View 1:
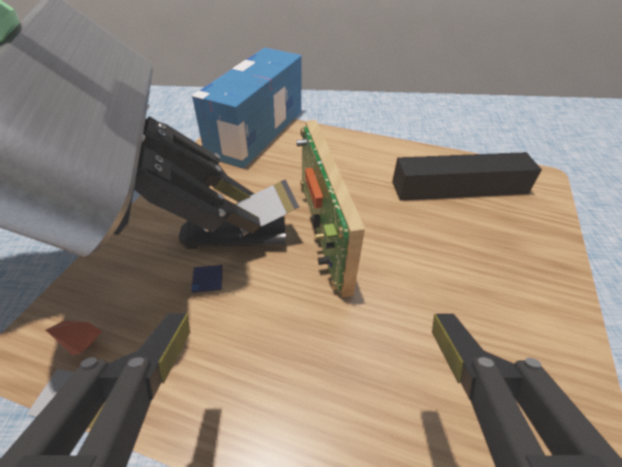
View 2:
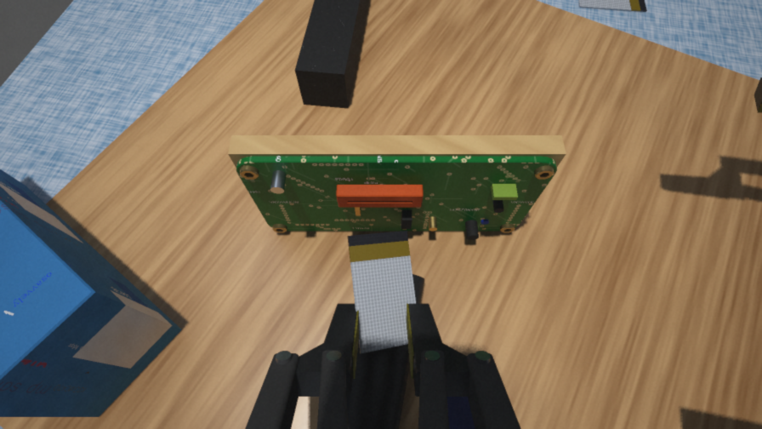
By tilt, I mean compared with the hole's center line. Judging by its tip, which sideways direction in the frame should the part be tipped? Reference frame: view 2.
Right
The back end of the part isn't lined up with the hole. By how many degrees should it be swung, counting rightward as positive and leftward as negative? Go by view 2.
-7°
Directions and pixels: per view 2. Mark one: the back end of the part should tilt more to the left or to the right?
left
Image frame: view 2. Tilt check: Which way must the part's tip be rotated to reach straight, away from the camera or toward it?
The tip must be rotated 19° away from the camera.
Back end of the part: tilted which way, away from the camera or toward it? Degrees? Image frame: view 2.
Away from the camera, 19°
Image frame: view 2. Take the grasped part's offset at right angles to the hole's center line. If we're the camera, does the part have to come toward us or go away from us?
toward us
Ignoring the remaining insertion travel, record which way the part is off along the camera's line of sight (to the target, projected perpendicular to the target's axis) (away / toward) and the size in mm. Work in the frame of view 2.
Away, 3 mm
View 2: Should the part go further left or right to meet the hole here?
right
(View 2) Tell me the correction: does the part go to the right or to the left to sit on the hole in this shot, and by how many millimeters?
To the right, 1 millimeter
